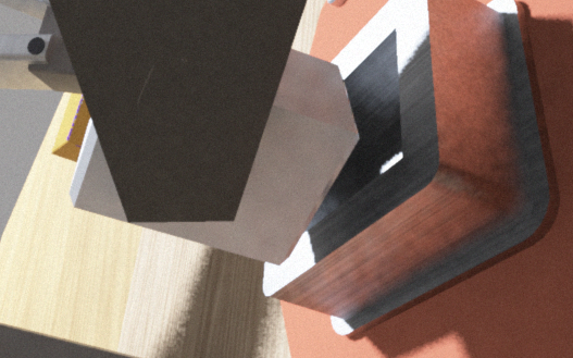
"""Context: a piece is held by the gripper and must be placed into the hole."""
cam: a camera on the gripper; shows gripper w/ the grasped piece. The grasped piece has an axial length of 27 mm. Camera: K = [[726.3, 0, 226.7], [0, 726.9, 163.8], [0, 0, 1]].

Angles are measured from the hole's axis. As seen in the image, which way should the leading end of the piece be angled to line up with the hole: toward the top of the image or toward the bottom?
bottom

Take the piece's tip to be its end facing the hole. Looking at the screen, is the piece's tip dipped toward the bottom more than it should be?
No

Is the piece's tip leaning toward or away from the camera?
It's leaning toward the camera.

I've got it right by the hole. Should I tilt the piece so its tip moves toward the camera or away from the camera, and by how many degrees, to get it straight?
Tip away from the camera, 6°

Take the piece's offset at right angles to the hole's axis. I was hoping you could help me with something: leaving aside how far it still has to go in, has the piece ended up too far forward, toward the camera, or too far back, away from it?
forward

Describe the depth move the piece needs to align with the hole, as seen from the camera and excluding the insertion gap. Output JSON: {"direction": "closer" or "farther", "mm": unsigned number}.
{"direction": "farther", "mm": 5}

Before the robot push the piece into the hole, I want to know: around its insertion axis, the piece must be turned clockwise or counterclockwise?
Clockwise

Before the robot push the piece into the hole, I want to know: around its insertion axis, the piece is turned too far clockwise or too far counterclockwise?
Too far counterclockwise

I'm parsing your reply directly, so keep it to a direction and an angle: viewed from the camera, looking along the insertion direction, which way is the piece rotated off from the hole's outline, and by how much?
counterclockwise 20°

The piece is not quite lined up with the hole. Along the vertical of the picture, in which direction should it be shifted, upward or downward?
Upward

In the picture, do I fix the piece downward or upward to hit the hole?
Fix it upward in the picture.

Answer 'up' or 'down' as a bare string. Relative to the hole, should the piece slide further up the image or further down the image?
up
